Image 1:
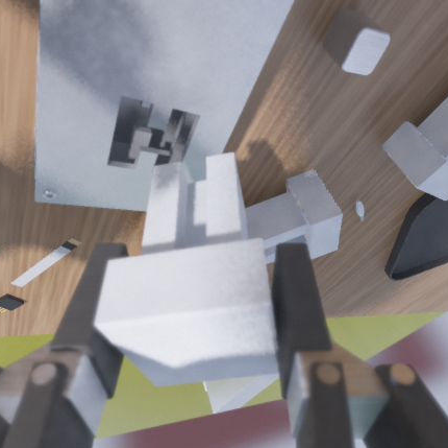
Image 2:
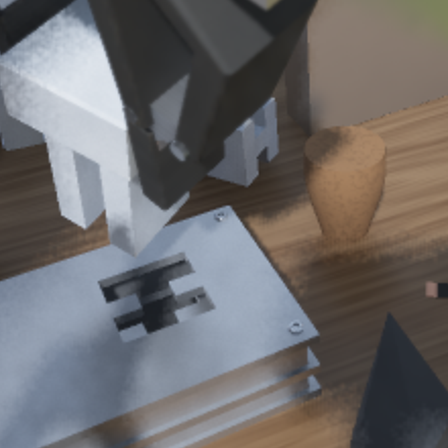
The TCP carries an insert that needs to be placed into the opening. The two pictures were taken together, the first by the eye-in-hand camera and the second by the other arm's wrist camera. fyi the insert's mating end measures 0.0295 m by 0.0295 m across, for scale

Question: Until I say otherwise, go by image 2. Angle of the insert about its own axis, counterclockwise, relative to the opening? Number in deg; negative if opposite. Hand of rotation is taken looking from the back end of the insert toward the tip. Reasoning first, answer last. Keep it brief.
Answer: Across its tip, its midline runs from (91, 185) to (163, 226)
Matched to the opening, that would run from (112, 173) to (141, 239)
So it's rolled about 34° counterclockwise
=> 34
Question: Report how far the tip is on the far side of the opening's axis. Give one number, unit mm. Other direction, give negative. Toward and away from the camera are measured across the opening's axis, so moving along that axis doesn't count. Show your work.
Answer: Image 2: tip at (126, 205), opening at (155, 294)
Image 1: tip at (203, 191), opening at (152, 140)
Let g be the gap along the axis, d the offset away from image 2's camera, and s the offset to the right in image 2
s ≈ -3.2 mm
In image 2 it looks 30.4 mm out along the axis: 0.72 g + 0.69 d + 0.01 s = 30.4
In image 1 it looks 13.1 mm across the axis (right is positive): 0.78 d - 0.62 s = 13.1
Solving: g = 28.6 mm, d = 14.3 mm
=> 14.3
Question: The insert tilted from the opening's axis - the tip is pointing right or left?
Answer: left
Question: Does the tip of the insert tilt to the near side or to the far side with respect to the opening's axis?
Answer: far side
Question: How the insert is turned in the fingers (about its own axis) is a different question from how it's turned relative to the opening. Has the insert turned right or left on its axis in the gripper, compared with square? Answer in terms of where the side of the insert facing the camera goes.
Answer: right
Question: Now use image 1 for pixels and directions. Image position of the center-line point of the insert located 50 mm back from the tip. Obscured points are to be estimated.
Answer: (202, 298)
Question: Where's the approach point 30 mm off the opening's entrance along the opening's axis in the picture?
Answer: (167, 190)
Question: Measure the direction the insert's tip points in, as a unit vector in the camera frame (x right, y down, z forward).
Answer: [-0.05, -0.78, 0.62]
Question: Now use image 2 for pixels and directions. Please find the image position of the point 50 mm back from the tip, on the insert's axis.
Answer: (115, 96)
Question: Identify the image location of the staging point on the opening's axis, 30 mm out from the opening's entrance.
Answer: (141, 226)
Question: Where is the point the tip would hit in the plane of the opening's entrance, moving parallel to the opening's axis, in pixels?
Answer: (140, 269)
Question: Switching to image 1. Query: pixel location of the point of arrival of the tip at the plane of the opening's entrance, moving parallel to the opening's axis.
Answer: (186, 145)
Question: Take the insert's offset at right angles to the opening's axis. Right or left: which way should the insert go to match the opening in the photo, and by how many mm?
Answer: Left, 12.7 mm
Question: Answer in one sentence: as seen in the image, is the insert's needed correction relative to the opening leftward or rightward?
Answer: Its needed correction is leftward.
